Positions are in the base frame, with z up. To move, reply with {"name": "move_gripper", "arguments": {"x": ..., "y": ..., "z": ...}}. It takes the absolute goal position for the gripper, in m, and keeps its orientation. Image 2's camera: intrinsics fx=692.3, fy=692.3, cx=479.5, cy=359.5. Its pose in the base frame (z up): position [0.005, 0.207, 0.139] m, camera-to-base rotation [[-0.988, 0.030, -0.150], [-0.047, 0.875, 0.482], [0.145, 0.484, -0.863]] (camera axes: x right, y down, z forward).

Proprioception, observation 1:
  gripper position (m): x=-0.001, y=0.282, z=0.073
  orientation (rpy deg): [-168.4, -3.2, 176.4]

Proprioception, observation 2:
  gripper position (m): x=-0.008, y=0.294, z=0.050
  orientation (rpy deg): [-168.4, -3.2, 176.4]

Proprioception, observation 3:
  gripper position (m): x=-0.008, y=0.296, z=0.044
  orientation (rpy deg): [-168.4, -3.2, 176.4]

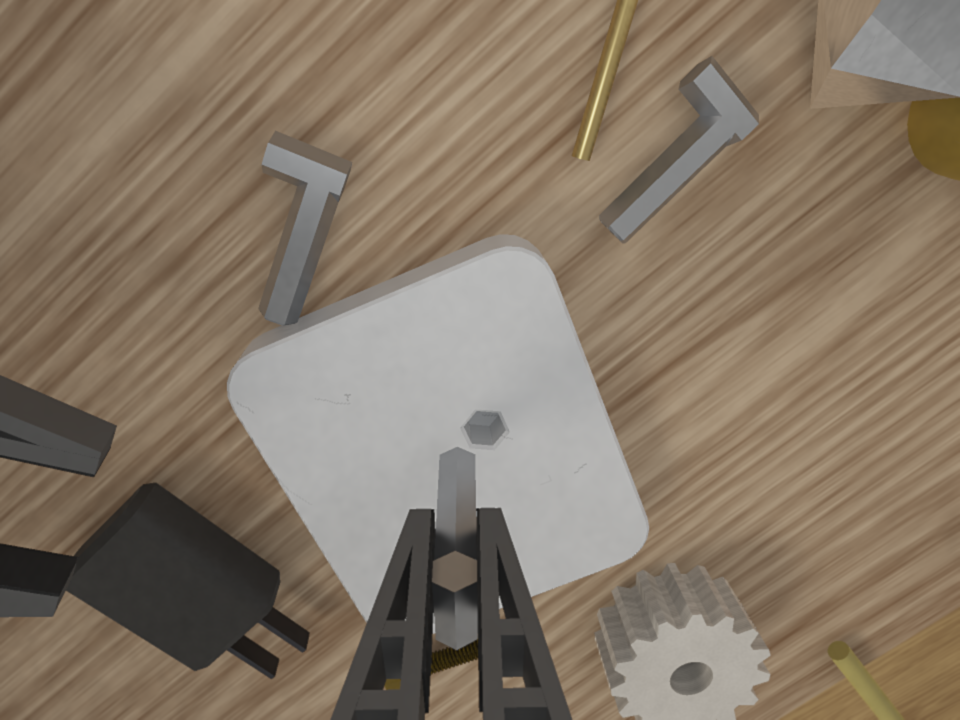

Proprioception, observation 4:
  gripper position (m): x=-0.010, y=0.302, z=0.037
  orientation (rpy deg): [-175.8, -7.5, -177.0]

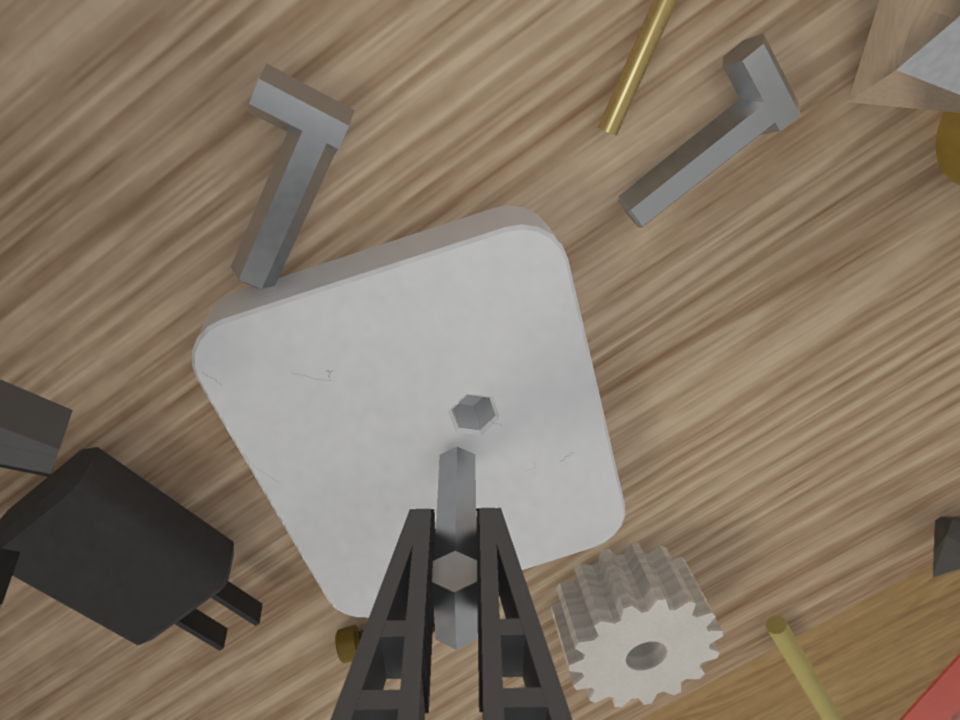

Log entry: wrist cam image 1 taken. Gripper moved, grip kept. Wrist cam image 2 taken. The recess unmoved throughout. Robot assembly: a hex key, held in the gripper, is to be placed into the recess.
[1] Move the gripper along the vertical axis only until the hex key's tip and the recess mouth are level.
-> {"name": "move_gripper", "arguments": {"x": -0.010, "y": 0.302, "z": 0.035}}
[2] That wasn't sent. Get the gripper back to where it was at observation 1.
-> {"name": "move_gripper", "arguments": {"x": -0.001, "y": 0.282, "z": 0.073}}
